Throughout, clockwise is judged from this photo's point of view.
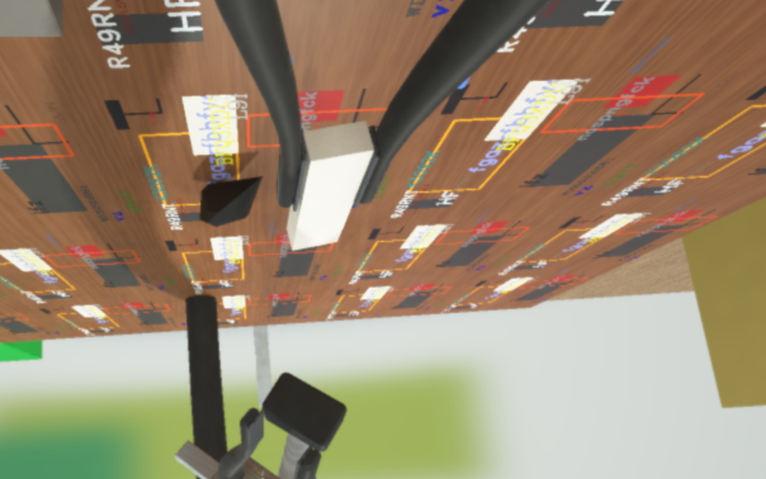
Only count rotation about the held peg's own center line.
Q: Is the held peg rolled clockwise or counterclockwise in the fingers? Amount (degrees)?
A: counterclockwise, 8 degrees
